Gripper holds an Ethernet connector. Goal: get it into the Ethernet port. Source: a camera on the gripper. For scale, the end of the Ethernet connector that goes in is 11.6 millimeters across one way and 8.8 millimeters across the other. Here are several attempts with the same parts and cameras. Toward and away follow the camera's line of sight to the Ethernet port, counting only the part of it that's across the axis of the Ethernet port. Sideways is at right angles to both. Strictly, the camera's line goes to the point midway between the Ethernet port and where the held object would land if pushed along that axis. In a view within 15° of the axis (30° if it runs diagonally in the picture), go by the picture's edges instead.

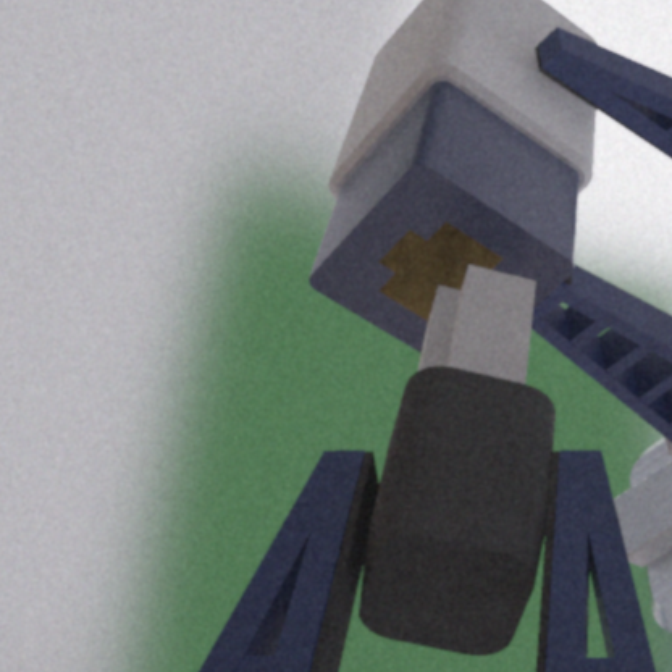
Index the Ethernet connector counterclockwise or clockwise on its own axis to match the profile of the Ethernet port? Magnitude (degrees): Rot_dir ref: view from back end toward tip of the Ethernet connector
23.5 deg clockwise
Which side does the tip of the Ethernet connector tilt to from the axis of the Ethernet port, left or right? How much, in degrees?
0.0 deg

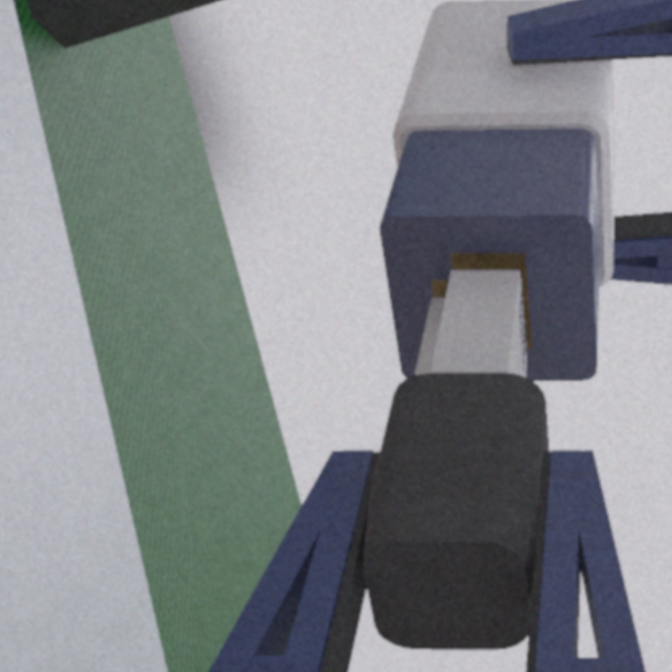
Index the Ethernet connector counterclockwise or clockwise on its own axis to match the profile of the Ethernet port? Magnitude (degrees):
0.0 deg
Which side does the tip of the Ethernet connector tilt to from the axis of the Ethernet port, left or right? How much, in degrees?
0.0 deg

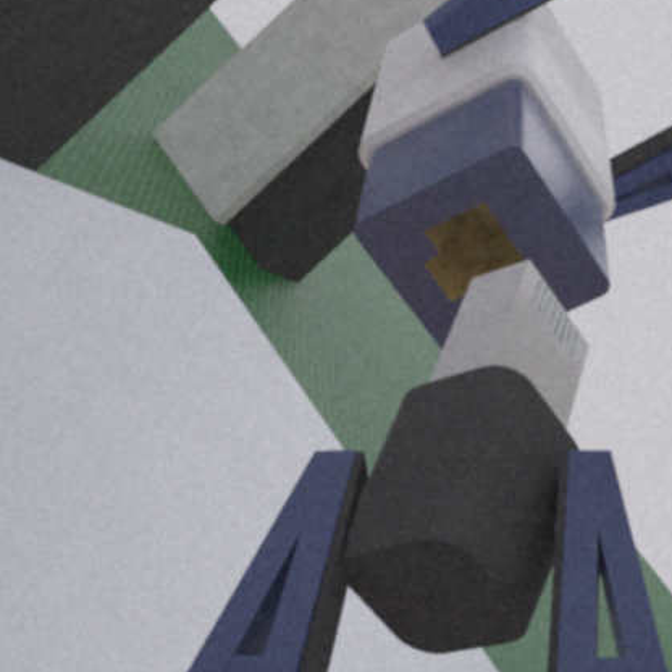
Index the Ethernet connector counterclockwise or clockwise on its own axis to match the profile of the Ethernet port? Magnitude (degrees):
1.0 deg clockwise
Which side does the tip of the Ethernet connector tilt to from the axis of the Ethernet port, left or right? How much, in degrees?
13.0 deg right

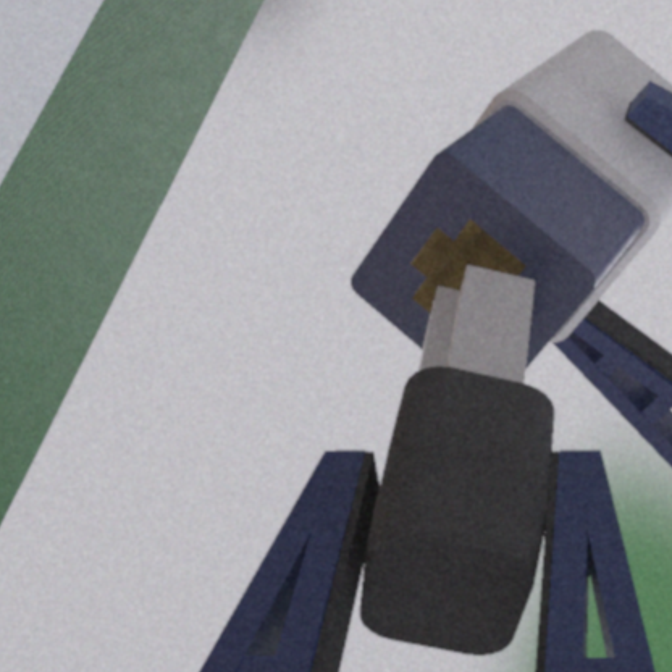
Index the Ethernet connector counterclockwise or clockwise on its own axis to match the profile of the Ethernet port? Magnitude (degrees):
17.7 deg clockwise
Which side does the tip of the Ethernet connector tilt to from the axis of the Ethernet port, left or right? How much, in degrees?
21.5 deg left

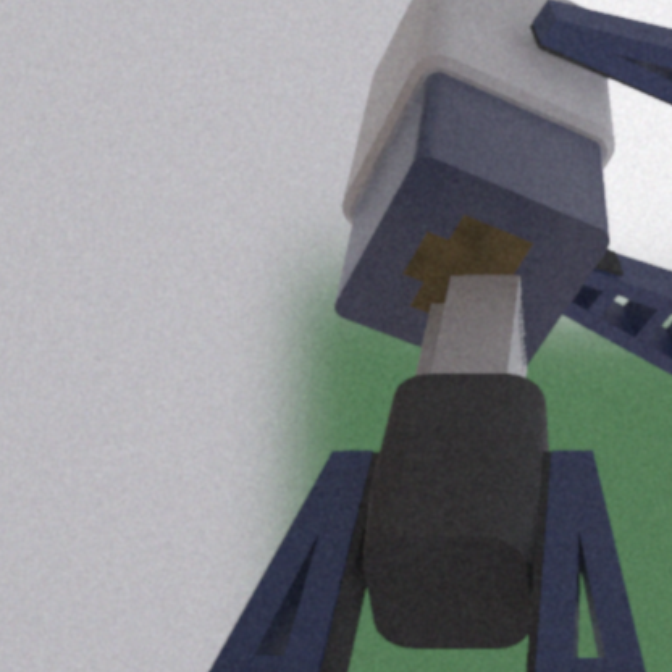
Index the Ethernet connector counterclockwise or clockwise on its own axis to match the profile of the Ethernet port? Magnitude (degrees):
30.6 deg clockwise
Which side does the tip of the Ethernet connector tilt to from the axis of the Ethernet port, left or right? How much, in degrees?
3.9 deg right

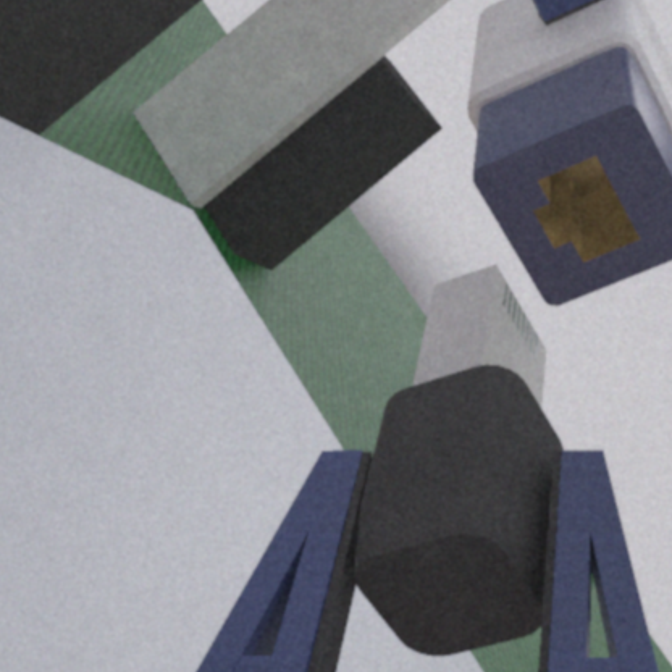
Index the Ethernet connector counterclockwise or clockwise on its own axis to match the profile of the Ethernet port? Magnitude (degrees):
1.7 deg counterclockwise
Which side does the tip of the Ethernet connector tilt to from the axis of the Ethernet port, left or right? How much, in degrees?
3.3 deg right

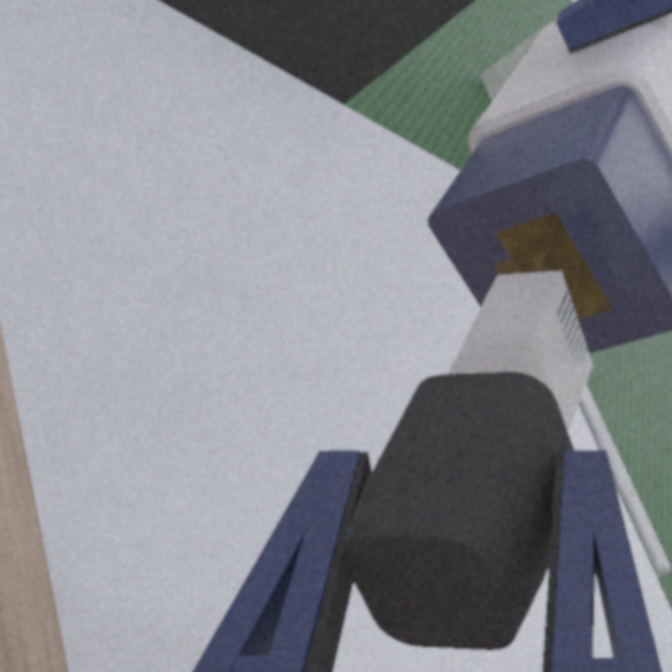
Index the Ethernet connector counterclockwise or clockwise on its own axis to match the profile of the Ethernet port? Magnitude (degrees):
14.1 deg counterclockwise
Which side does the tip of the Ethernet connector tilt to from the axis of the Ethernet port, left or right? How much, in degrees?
1.3 deg left

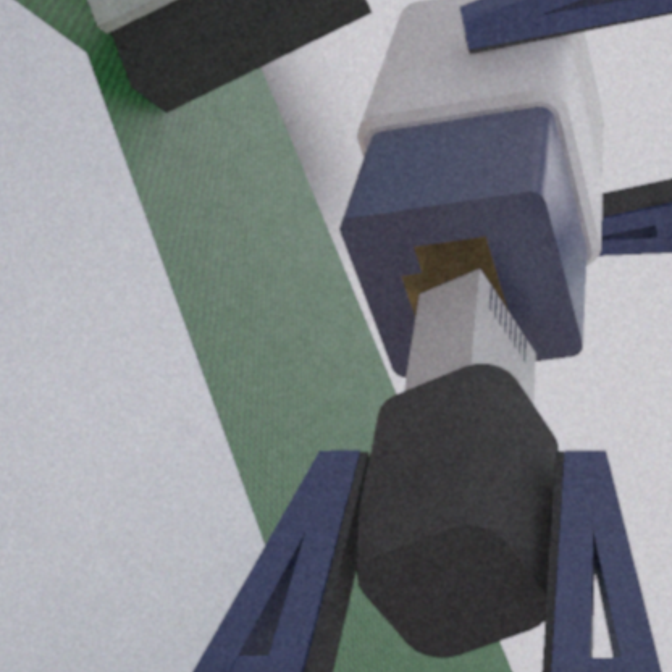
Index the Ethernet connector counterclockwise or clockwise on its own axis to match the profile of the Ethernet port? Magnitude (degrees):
14.9 deg clockwise
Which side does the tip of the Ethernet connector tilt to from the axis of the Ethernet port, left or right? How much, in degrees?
2.4 deg left
